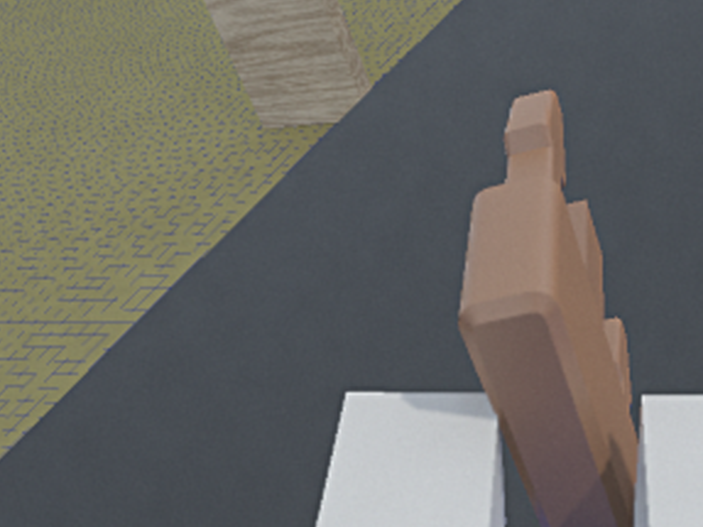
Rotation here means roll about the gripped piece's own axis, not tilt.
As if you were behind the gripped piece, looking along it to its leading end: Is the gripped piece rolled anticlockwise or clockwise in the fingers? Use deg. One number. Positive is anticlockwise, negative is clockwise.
16
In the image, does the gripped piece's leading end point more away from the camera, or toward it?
away
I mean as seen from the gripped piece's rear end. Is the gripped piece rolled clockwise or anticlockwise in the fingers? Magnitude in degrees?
16° anticlockwise
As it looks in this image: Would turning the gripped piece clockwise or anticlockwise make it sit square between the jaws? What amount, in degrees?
16° clockwise
